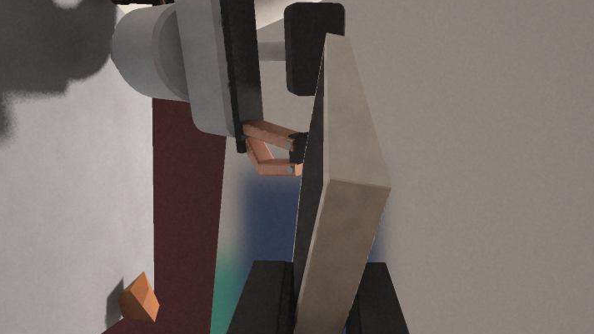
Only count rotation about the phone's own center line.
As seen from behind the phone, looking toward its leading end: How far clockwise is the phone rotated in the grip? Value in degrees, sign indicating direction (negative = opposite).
10
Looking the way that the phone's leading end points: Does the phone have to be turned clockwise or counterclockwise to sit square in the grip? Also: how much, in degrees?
10° counterclockwise
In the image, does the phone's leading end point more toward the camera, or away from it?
away
